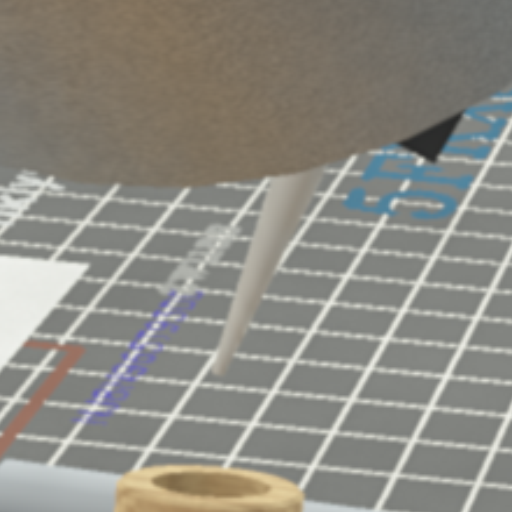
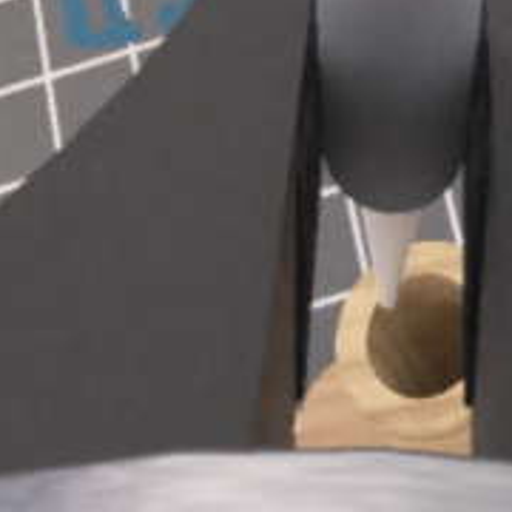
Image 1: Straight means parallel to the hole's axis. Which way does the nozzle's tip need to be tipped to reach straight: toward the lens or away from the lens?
Toward the lens, by 9°.
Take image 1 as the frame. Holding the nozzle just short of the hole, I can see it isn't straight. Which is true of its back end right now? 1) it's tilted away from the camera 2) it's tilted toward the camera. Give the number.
2
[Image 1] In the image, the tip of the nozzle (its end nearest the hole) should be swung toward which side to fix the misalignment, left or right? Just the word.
right
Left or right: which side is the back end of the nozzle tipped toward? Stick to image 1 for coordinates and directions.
Right
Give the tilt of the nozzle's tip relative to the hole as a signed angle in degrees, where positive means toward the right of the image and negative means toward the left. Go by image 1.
-16°
